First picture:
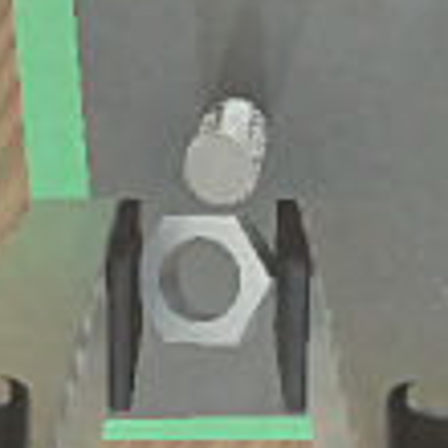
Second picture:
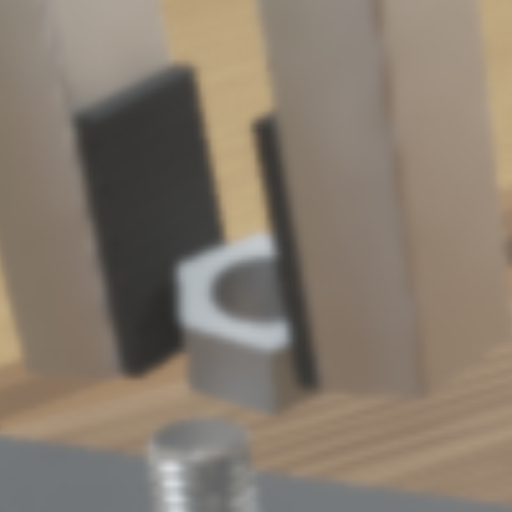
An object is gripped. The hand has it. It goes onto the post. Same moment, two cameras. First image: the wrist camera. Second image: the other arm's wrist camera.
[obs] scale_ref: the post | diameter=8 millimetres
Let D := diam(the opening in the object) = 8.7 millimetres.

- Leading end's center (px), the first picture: [217, 274]
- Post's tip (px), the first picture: [220, 170]
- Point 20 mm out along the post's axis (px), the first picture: [202, 221]
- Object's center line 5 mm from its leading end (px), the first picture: [204, 278]
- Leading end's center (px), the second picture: [269, 359]
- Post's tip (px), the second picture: [197, 435]
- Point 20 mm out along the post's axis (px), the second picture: [169, 185]
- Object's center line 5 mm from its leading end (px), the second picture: [265, 308]
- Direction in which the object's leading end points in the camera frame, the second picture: [-0.06, 0.70, 0.71]
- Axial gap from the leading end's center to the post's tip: 2.2 mm
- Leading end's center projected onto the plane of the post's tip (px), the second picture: [271, 385]
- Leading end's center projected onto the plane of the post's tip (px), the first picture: [219, 268]

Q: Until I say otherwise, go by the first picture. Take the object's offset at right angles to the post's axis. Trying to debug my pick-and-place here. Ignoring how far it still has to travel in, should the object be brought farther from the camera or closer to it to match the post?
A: Closer

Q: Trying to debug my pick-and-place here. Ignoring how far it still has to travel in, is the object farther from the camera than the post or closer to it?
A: Farther

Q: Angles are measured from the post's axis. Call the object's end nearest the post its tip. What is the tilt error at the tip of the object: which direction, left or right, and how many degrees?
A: Right, 14°

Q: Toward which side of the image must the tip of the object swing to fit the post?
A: Left

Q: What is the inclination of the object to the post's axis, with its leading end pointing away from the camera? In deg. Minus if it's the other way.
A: +10

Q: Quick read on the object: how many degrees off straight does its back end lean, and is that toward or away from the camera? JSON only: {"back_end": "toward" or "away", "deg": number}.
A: {"back_end": "toward", "deg": 10}

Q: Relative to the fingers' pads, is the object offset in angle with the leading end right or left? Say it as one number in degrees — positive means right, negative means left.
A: +16
